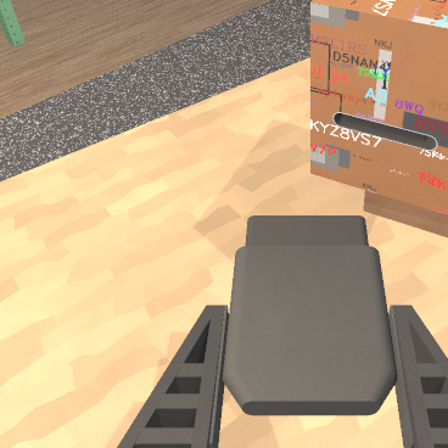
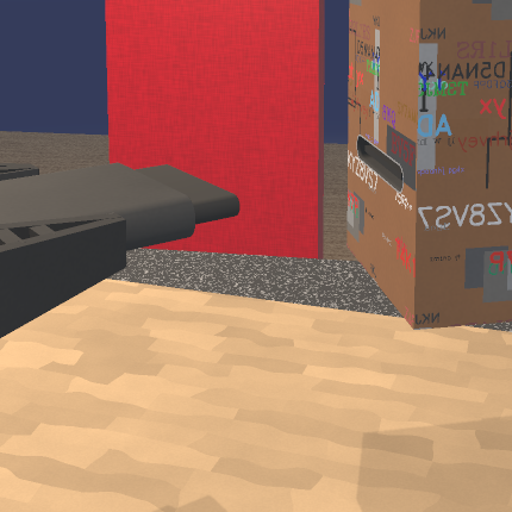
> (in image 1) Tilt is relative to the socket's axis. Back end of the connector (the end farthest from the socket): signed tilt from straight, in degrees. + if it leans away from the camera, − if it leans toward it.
-8°
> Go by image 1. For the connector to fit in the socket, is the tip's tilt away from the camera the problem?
Yes
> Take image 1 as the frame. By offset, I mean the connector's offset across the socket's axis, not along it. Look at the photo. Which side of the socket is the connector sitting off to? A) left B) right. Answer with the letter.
A
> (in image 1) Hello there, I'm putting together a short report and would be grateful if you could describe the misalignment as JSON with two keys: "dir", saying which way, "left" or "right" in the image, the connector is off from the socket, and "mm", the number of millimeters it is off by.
{"dir": "left", "mm": 7}
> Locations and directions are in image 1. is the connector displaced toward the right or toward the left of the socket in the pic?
toward the left
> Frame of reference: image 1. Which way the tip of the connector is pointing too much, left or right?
It points too much to the left.
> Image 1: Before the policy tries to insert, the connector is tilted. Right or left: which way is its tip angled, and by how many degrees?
Left, 23 degrees
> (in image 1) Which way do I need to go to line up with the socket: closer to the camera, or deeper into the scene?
Closer to the camera.
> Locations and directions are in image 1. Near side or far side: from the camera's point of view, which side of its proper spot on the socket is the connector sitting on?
Far side
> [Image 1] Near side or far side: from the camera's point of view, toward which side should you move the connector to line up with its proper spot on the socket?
Near side
